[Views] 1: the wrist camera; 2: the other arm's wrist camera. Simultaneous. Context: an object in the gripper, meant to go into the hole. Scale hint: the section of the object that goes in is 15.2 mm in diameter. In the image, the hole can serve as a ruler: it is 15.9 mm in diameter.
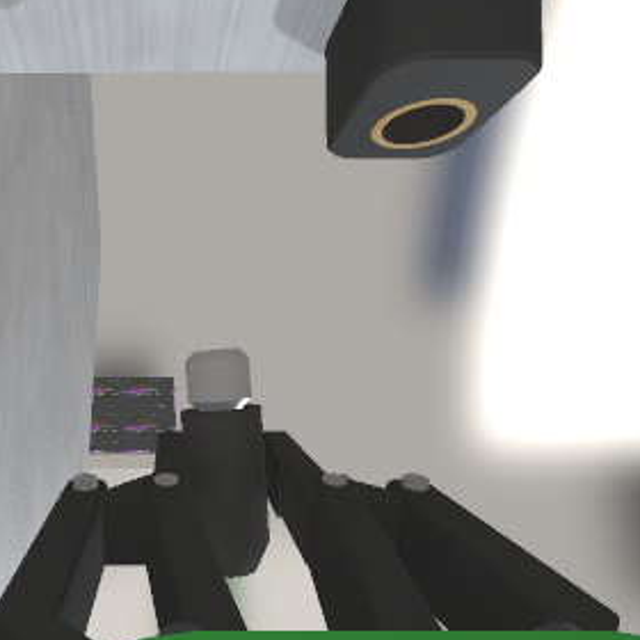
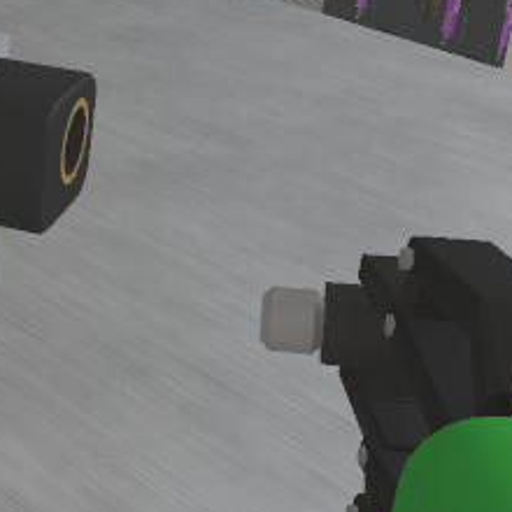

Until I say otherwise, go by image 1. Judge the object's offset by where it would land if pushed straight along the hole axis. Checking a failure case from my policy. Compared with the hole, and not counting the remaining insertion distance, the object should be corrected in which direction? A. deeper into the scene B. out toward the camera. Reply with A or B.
B
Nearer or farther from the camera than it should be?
farther
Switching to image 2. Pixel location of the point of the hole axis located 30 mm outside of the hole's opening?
(208, 166)
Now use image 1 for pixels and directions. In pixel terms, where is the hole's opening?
(422, 125)
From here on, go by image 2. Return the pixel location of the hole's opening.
(74, 141)
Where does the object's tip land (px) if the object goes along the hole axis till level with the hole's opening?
(79, 276)
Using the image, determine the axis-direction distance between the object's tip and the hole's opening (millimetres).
44.3 mm
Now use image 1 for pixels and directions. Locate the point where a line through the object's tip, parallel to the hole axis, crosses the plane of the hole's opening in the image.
(214, 166)
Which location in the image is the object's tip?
(216, 349)
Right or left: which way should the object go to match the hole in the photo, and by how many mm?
Right, 44.4 mm
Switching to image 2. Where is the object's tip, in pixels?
(261, 317)
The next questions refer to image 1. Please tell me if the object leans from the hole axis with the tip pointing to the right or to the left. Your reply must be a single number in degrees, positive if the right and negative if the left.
-2
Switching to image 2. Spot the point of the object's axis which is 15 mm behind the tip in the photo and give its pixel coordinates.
(327, 323)
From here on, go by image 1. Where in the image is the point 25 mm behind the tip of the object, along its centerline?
(223, 453)
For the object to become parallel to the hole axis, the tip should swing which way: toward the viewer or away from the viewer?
Away
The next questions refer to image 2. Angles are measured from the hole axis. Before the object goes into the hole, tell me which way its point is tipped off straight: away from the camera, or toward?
Toward
